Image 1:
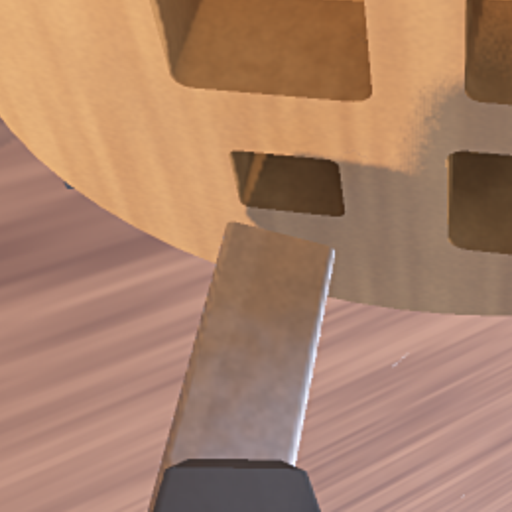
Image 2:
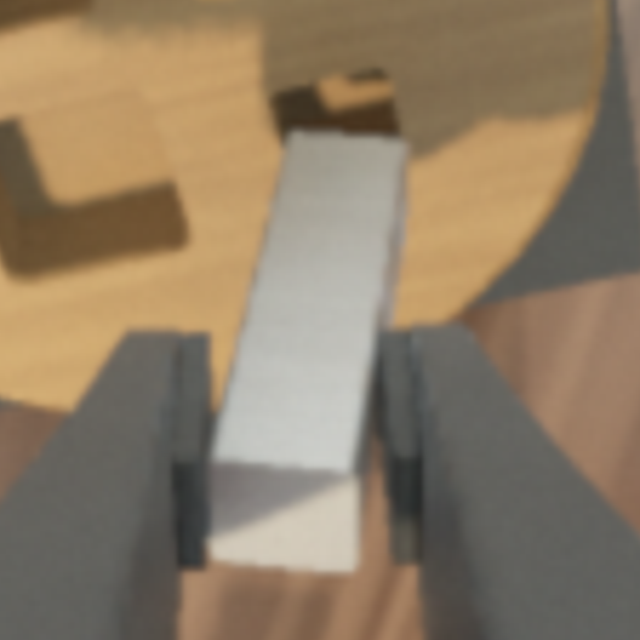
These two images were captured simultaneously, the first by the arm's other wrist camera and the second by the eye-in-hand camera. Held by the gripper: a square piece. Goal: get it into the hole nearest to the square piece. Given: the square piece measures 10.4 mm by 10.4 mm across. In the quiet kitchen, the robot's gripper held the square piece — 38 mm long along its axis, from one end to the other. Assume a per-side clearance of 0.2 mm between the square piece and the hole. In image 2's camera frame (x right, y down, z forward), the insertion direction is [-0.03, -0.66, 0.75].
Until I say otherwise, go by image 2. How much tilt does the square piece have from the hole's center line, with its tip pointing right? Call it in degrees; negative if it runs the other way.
12
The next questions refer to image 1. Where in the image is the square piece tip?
(273, 267)
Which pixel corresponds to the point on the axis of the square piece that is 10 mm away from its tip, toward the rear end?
(253, 357)
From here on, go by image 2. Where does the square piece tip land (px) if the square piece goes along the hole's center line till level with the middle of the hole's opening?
(338, 129)
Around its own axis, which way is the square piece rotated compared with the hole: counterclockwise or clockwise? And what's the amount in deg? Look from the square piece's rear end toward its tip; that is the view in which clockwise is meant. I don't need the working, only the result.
12° clockwise
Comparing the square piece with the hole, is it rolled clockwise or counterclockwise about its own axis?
Clockwise
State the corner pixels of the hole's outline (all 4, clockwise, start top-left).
(265, 93), (386, 66), (409, 166), (293, 192)
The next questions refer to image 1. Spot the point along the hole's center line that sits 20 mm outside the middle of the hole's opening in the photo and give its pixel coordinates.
(252, 378)
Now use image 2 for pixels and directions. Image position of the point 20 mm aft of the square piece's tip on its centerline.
(316, 341)
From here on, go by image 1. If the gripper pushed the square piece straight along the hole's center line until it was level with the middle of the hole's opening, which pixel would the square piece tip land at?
(288, 184)
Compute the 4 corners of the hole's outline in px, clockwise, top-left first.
(227, 149), (338, 160), (345, 217), (240, 206)
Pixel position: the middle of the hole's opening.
(287, 184)
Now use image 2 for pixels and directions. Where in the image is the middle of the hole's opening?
(338, 130)
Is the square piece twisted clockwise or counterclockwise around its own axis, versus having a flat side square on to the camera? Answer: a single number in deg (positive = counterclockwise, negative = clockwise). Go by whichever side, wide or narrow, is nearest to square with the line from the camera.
9
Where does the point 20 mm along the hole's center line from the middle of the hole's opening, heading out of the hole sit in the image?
(358, 262)
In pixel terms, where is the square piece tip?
(347, 185)
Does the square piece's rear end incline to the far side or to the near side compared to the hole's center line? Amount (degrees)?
1° to the far side
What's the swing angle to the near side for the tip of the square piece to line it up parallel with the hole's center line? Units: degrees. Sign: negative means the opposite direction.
-1
